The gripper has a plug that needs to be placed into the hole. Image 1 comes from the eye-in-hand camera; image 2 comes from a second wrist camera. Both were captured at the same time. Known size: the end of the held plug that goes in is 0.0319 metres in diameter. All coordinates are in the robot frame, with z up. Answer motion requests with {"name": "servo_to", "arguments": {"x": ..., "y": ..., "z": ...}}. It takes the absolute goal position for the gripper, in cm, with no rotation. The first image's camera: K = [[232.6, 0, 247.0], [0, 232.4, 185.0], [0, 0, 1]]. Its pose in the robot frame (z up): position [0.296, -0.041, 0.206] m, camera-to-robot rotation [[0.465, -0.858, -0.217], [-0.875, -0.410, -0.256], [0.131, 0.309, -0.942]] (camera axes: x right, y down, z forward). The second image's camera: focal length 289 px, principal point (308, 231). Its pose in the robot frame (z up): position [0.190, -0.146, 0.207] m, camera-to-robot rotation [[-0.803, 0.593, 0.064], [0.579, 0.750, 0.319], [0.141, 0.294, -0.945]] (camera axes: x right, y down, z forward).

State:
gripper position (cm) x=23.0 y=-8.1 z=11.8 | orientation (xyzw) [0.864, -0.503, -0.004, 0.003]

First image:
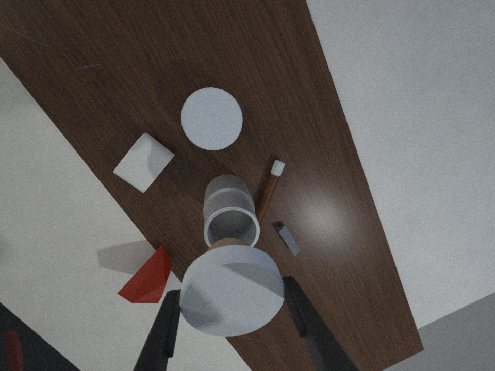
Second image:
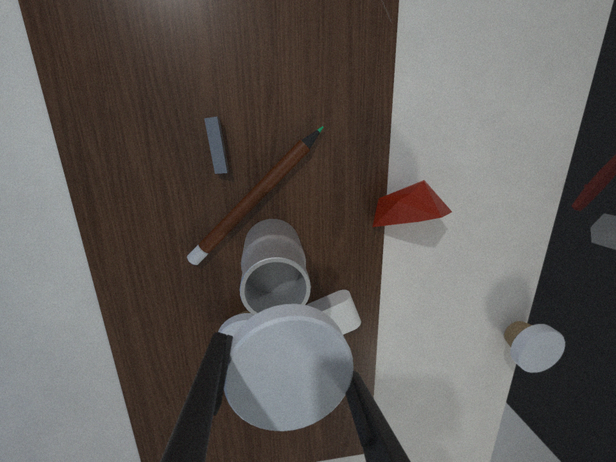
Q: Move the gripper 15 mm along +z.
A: {"name": "servo_to", "arguments": {"x": 23.0, "y": -8.1, "z": 13.3}}
